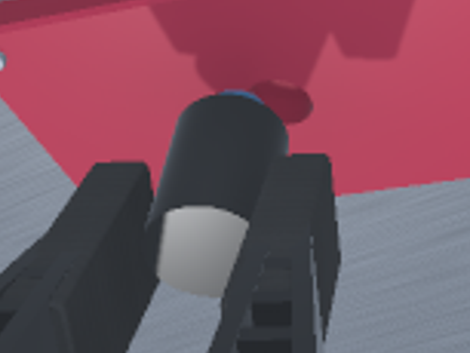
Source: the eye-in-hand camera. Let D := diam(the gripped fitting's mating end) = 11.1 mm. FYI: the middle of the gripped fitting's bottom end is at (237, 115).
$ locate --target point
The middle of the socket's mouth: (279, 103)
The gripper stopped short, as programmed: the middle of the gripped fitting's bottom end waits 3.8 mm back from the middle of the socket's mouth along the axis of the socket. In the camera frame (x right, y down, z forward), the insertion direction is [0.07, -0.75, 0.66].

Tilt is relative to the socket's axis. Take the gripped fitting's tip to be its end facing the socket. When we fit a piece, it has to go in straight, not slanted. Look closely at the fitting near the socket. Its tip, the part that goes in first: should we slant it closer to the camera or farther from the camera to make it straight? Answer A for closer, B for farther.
A
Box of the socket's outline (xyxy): [245, 80, 312, 124]
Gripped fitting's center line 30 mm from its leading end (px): (207, 246)
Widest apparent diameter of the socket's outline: 68 px
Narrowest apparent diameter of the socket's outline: 43 px
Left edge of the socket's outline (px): (245, 95)
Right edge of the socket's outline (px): (312, 110)
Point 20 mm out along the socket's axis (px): (259, 199)
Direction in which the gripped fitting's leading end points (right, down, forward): [0.02, -0.63, 0.78]
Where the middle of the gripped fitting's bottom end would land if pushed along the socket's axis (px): (241, 97)
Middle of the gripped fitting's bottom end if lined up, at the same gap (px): (275, 120)
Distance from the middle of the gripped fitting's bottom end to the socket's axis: 6.3 mm
